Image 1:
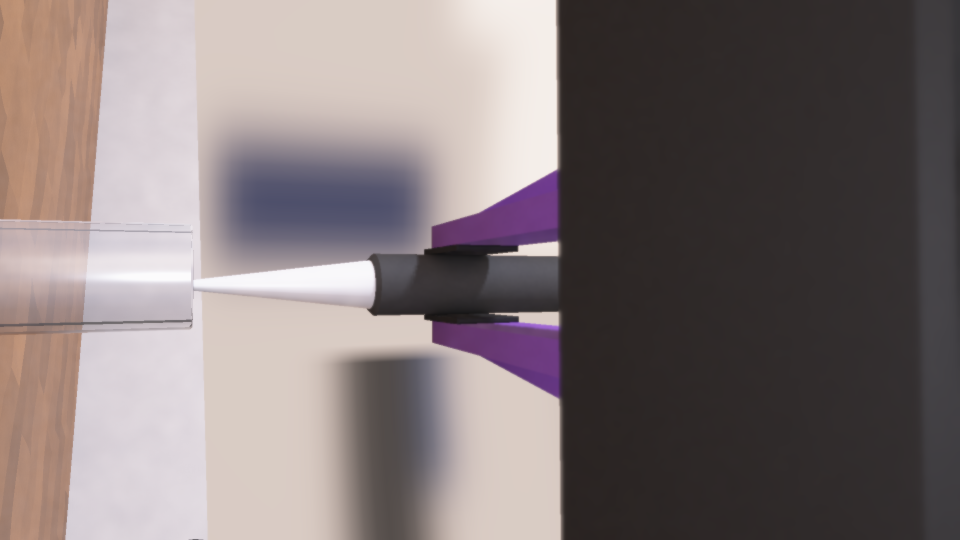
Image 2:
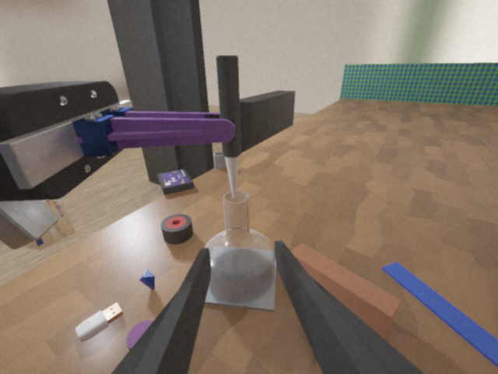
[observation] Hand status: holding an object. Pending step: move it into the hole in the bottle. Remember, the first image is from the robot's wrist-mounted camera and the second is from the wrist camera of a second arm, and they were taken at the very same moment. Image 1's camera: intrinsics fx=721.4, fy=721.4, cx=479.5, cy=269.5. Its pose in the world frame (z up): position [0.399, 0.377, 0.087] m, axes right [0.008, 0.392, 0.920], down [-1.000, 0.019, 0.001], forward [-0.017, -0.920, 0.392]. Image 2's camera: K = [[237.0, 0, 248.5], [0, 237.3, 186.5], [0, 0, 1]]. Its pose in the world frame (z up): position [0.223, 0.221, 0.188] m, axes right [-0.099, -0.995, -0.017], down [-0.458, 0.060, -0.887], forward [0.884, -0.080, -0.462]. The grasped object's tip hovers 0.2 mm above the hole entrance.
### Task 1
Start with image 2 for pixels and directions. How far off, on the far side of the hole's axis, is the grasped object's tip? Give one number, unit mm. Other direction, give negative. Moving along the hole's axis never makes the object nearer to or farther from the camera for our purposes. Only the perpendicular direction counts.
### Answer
-1.8
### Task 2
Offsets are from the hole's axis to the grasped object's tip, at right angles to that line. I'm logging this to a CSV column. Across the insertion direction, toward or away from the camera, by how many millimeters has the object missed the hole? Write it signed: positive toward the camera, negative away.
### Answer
1.8
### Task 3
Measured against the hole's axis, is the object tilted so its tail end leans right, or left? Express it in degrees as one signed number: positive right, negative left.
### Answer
0
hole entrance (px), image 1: [192, 276]
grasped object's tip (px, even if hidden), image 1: [193, 285]
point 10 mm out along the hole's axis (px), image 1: [242, 276]
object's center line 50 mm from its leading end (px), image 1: [424, 284]
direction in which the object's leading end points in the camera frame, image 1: [-0.92, 0.00, -0.39]
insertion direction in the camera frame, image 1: [-0.92, 0.00, -0.39]
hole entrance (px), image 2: [236, 196]
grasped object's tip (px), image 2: [234, 197]
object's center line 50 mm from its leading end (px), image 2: [231, 137]
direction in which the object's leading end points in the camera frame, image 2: [0.01, 0.89, 0.46]
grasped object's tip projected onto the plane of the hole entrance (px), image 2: [234, 197]
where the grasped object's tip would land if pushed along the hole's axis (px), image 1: [192, 285]
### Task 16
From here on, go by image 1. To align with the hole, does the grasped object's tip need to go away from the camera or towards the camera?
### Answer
away
